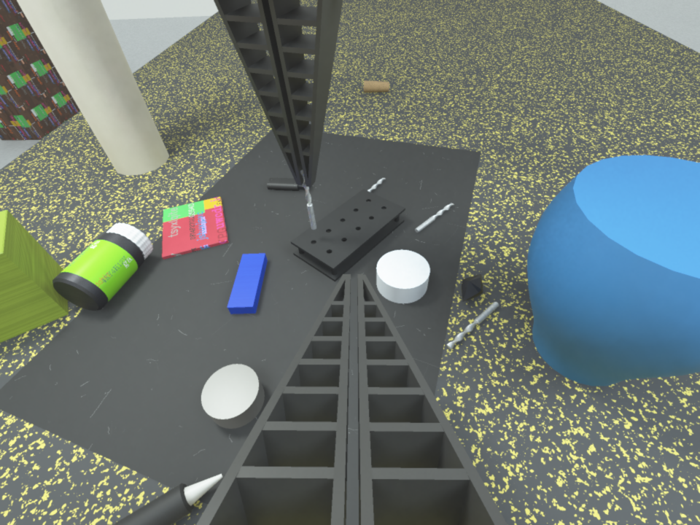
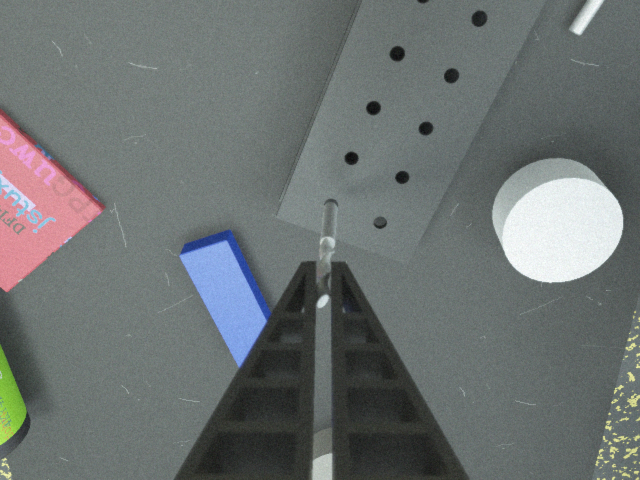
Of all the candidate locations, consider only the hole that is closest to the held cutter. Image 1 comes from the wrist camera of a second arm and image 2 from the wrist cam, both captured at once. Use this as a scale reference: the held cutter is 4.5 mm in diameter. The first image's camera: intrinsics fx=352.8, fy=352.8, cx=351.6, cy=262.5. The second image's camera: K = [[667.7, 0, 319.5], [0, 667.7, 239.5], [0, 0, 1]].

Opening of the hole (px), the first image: (313,242)
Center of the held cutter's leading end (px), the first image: (314,228)
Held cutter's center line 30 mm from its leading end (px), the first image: (308,199)
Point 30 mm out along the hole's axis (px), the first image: (309,214)
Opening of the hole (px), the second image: (331,204)
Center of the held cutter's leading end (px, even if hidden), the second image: (330,207)
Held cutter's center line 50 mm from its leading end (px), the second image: (323,288)
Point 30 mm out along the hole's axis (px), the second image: (329,246)
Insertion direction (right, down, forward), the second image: [0.03, -0.48, 0.88]
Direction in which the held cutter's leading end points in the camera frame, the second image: [0.05, -0.48, 0.88]
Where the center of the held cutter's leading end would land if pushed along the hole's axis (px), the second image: (331,192)
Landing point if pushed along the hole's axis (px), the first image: (315,238)
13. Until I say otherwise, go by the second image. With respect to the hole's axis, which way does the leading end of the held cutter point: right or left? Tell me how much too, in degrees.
Right, 1.3°
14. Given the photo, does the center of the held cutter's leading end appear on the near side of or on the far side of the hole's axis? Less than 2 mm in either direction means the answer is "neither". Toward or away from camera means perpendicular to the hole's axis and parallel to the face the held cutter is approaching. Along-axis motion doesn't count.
Near side
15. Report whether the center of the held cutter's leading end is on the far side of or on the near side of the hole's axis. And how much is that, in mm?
Near side, 4.6 mm
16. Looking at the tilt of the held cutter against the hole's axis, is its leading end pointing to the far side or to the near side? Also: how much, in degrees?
0.0°
